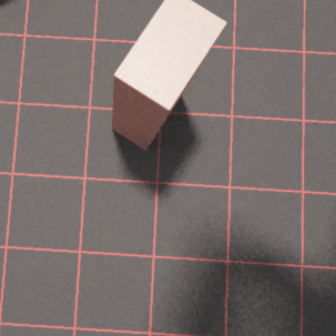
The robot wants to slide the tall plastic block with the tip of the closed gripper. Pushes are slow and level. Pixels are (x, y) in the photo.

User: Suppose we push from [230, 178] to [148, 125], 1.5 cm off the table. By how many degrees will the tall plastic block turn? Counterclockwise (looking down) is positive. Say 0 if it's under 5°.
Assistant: -28
